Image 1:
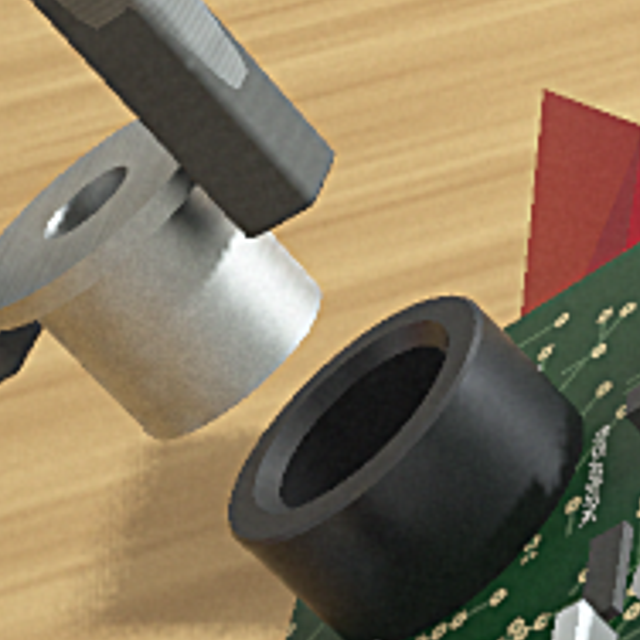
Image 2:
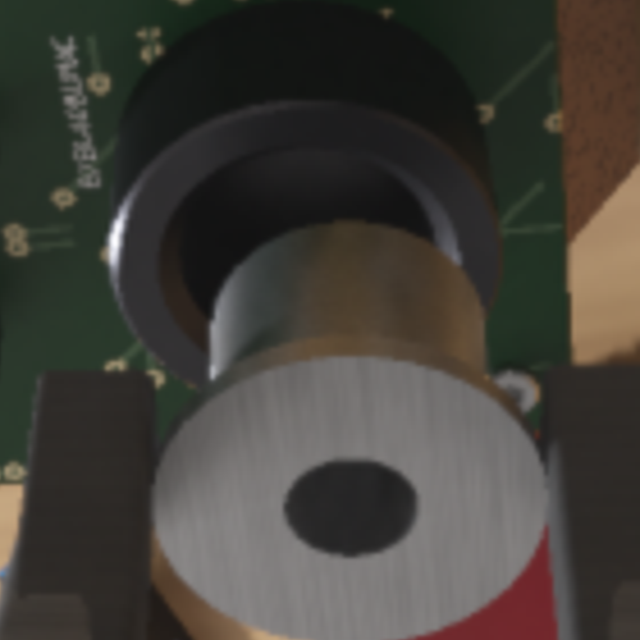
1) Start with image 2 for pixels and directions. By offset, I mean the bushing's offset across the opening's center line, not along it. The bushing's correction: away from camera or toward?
Away from the camera.
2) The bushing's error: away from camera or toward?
Toward the camera.
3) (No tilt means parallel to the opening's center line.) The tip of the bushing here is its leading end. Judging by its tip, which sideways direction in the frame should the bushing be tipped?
Left
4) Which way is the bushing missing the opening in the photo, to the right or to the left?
It's missing it to the right.
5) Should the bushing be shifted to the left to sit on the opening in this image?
Yes
